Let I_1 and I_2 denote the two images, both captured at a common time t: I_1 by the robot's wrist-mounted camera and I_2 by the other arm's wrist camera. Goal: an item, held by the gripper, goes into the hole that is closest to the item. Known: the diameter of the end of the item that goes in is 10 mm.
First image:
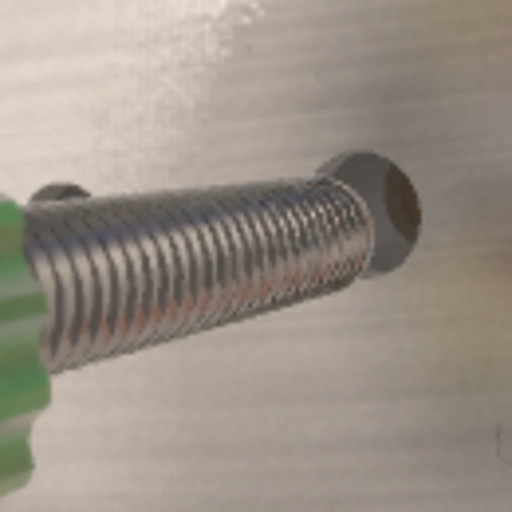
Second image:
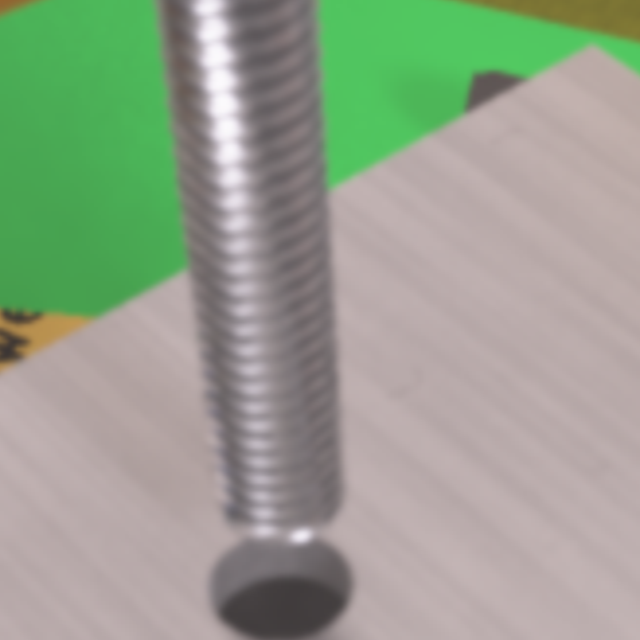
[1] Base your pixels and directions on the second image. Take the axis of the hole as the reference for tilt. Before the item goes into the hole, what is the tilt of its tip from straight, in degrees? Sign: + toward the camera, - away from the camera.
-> -2°

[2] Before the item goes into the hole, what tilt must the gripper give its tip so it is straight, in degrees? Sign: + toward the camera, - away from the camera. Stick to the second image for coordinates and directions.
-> +2°
